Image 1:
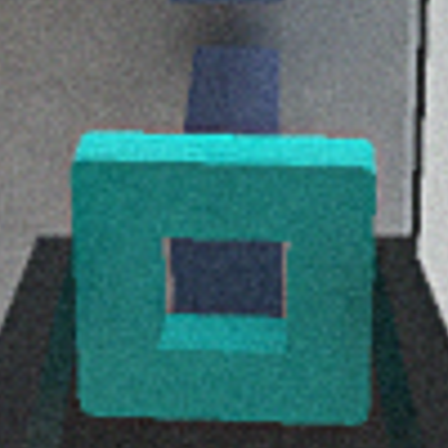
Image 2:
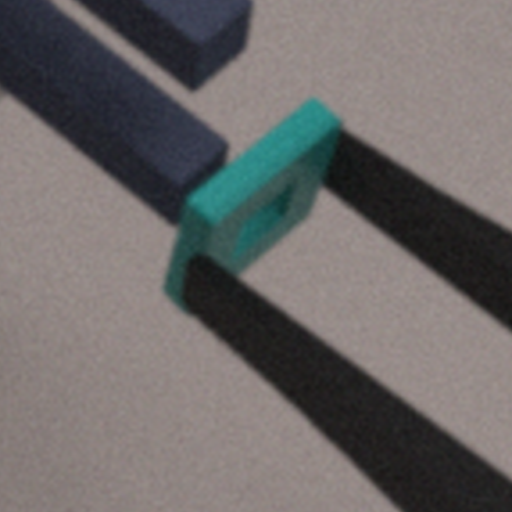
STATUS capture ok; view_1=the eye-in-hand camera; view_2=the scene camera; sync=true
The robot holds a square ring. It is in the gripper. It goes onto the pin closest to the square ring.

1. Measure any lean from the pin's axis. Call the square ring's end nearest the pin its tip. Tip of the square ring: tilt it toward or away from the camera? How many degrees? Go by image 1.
Away, 4°
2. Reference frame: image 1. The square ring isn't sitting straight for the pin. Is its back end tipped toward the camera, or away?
Away
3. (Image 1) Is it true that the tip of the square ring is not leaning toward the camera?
No
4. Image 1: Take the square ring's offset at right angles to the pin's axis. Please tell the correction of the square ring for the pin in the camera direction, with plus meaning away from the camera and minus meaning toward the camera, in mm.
+3.1 mm
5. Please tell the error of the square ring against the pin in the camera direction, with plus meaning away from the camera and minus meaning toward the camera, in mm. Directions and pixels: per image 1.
-3.1 mm
